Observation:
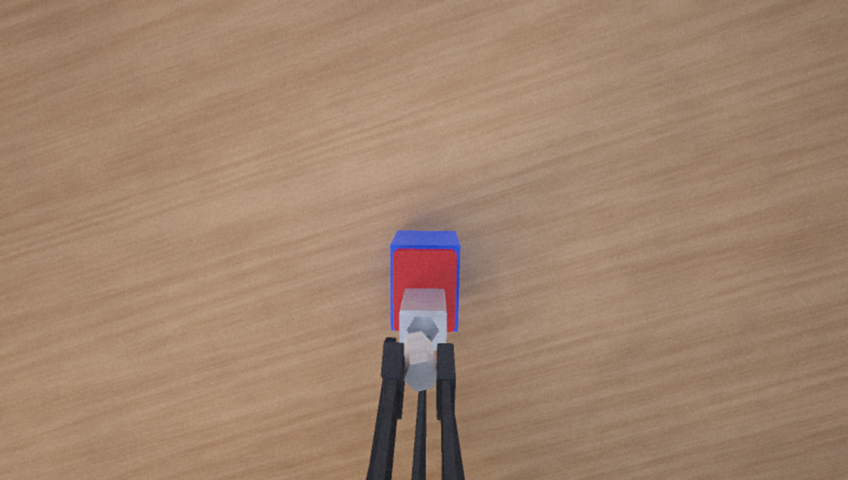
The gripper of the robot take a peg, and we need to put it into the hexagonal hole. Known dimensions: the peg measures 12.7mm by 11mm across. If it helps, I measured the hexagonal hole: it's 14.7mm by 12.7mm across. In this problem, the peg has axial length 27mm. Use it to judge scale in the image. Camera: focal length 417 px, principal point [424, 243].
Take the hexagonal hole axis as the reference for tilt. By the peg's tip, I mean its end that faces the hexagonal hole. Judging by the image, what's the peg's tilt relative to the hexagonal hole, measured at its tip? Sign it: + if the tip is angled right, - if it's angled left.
-6°
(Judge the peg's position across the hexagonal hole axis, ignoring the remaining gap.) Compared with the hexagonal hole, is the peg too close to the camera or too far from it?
Too far
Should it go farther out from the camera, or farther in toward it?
Farther in toward the camera, 1 mm.
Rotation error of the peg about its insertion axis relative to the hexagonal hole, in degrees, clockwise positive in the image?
-11
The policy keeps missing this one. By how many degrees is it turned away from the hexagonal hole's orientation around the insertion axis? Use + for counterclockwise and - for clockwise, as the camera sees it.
11°
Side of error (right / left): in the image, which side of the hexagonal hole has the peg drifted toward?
Left
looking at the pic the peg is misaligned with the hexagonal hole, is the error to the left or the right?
to the left
